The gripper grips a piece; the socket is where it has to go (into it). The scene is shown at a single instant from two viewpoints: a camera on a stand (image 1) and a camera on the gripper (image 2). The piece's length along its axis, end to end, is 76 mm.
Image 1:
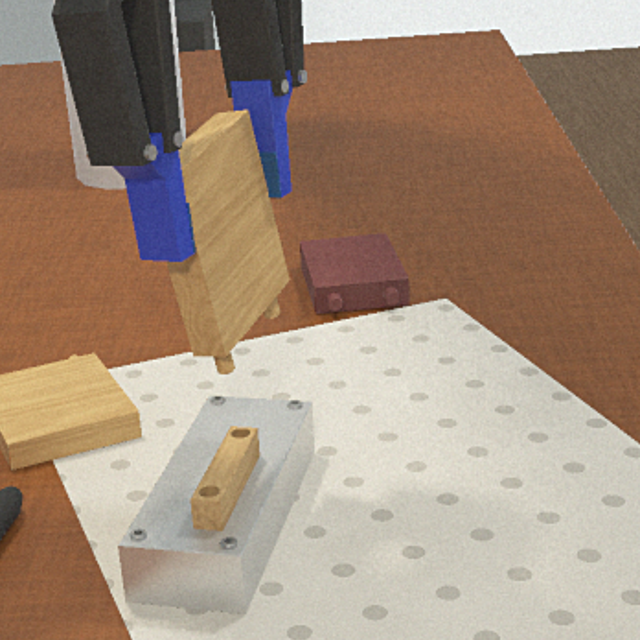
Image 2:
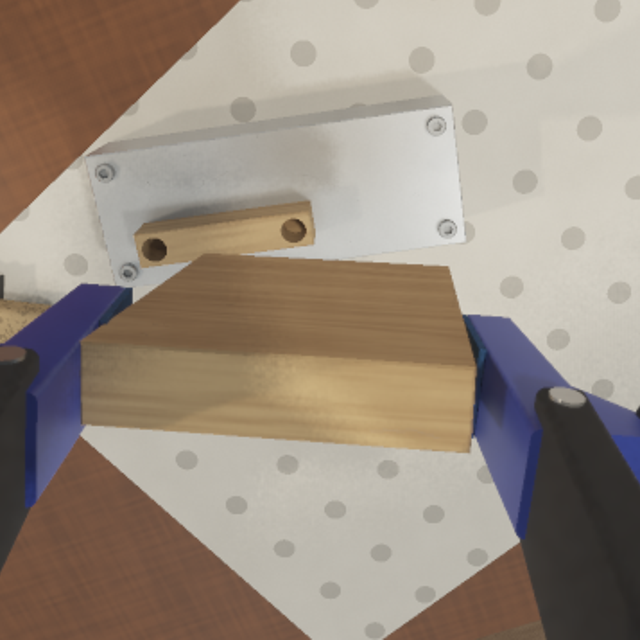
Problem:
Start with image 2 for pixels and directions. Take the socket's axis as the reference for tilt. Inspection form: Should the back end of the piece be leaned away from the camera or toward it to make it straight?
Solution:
The back end should be leaned 6.5° away from the camera.

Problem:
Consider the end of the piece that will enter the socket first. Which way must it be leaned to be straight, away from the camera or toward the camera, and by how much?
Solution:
Toward the camera, 6.5°

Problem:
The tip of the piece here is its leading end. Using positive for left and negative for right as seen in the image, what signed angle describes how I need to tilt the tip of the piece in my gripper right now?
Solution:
7.1°

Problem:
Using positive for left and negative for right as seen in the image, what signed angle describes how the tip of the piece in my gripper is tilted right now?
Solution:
-7.1°

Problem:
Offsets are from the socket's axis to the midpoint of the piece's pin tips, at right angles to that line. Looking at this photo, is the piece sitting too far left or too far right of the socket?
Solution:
It's sitting too far right.

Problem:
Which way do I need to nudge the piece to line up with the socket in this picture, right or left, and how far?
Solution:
Left, 29 mm

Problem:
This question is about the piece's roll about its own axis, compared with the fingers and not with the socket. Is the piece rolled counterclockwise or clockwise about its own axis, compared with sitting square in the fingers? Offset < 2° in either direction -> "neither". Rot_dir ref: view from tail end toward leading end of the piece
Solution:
counterclockwise

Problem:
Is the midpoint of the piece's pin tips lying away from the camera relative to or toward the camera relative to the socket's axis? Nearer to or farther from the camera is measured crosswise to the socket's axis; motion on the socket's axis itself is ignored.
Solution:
toward

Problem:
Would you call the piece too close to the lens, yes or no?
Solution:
Yes

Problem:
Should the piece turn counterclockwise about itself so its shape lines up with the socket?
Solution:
yes

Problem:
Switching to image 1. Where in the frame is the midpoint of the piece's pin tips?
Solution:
[250, 342]

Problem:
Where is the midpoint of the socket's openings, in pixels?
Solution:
[225, 461]

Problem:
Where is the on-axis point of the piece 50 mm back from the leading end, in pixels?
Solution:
[216, 213]

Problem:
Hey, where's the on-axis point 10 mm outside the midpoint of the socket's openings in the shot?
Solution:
[223, 436]

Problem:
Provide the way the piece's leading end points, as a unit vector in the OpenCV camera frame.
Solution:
[0.25, 0.86, 0.45]

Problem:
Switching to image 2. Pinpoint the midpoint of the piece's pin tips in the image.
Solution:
[329, 276]

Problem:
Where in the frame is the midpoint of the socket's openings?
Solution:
[223, 240]

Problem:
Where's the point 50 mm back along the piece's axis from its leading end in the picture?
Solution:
[298, 340]

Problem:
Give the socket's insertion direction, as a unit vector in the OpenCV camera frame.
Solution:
[0.00, -0.27, 0.96]

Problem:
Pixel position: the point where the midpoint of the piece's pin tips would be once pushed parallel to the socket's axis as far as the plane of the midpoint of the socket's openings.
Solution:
[331, 236]

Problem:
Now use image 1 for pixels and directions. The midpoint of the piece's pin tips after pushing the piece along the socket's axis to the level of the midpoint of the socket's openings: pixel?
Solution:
[256, 420]

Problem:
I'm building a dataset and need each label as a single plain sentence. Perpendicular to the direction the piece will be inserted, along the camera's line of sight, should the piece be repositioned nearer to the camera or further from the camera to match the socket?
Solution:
It should be repositioned nearer to the camera.

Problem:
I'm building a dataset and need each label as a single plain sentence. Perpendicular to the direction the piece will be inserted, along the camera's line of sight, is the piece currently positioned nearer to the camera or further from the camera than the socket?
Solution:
It is positioned further from the camera.
